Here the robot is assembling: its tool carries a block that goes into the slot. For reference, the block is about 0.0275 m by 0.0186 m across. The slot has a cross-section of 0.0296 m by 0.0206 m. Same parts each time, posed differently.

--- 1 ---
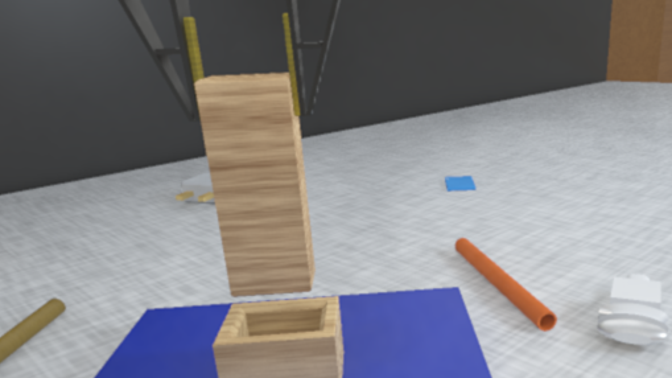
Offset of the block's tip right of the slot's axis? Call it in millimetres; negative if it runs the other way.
0.0

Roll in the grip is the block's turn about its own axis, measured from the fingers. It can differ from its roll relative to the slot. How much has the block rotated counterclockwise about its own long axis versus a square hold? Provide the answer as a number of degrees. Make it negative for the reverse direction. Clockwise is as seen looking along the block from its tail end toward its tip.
0

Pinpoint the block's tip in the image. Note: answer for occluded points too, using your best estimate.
[275, 284]

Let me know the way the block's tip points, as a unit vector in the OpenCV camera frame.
[0.04, 0.93, 0.37]

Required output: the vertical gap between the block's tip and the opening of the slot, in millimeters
13.6 mm

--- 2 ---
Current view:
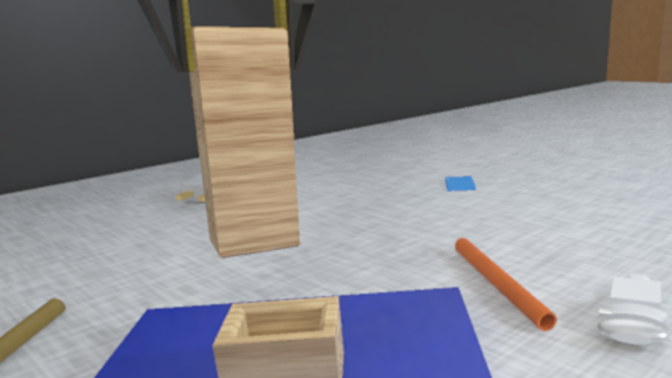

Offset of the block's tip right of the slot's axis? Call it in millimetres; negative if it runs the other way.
-5.1

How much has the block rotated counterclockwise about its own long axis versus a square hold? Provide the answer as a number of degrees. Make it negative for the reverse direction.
-5

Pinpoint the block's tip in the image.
[254, 245]

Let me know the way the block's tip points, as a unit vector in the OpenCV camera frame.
[-0.02, 0.93, 0.36]

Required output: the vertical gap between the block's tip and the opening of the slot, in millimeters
28.1 mm

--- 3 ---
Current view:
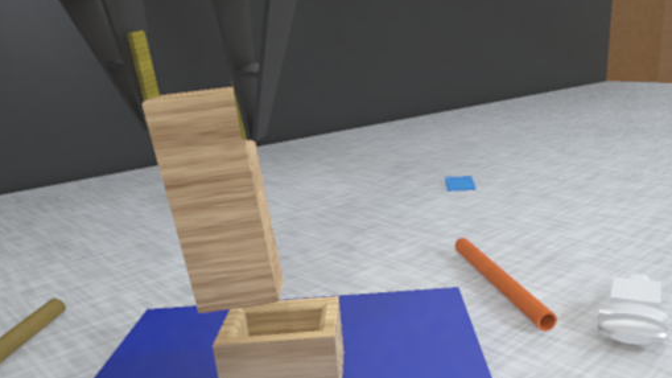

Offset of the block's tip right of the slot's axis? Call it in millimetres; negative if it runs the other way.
-11.7

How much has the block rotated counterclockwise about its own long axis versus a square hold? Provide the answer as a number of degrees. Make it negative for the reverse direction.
25

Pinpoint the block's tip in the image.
[243, 297]

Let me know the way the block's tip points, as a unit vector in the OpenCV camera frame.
[0.11, 0.93, 0.36]

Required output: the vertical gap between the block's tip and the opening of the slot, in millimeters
9.4 mm
